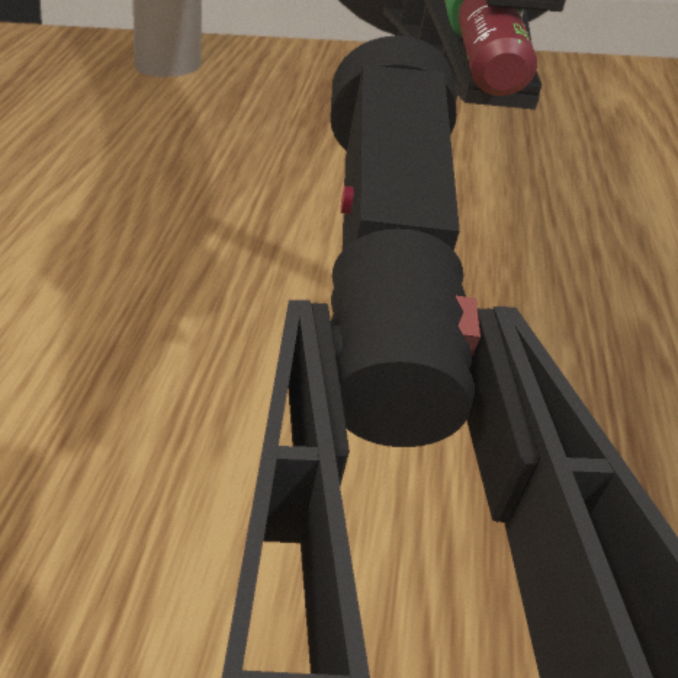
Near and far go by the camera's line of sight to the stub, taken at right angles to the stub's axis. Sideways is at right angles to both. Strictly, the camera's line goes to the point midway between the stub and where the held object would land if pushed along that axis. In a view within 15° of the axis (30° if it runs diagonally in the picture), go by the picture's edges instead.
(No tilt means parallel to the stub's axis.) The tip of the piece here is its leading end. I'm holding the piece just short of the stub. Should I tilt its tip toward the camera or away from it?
Away from the camera.
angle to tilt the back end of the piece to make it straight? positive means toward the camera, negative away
+9°
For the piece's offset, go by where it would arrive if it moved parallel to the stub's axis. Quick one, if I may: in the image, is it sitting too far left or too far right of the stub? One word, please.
left
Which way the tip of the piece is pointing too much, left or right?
It points too much to the right.
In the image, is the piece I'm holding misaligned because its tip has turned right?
Yes
